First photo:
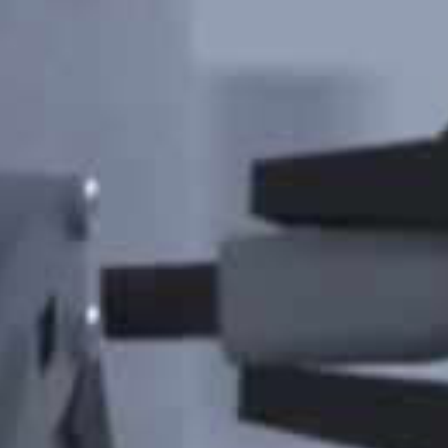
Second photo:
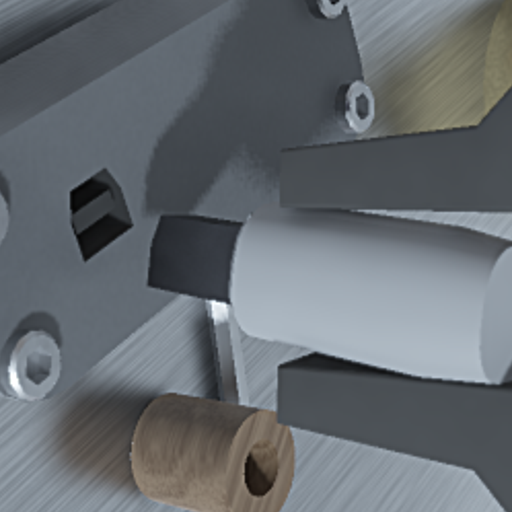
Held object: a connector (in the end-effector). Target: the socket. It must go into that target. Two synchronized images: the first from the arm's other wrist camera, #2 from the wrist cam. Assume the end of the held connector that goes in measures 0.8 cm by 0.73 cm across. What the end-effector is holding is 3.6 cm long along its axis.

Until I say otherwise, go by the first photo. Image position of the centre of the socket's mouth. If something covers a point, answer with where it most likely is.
[46, 337]
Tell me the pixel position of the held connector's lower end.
[107, 305]
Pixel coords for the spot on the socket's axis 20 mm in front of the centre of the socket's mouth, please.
[236, 353]
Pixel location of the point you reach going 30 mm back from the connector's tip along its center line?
[416, 295]
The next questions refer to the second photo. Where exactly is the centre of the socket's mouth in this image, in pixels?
[98, 211]
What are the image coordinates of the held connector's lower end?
[173, 249]
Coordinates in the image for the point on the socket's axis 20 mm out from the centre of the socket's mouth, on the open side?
[251, 217]
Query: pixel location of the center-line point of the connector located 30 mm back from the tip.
[446, 301]
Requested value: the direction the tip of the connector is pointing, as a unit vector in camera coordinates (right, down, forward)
[-0.73, -0.10, 0.68]
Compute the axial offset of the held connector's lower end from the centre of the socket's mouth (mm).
7.0 mm
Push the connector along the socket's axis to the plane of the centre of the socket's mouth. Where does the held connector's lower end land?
[123, 246]
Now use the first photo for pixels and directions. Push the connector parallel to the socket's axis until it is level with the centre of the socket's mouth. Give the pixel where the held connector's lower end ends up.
[41, 300]
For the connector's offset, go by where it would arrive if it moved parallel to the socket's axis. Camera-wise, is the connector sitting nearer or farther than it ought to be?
nearer
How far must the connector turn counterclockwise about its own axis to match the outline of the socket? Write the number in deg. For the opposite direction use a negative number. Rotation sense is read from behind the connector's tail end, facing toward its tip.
+27
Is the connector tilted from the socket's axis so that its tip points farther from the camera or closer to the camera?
farther
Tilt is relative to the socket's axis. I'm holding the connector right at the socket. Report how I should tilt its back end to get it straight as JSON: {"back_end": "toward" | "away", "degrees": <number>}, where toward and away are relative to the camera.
{"back_end": "away", "degrees": 3}
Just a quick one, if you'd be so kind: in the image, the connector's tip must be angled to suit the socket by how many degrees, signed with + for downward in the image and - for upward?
-6°
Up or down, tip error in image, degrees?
Down 6°
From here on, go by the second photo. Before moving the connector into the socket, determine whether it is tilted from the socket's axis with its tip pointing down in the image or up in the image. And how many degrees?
up, 6 degrees
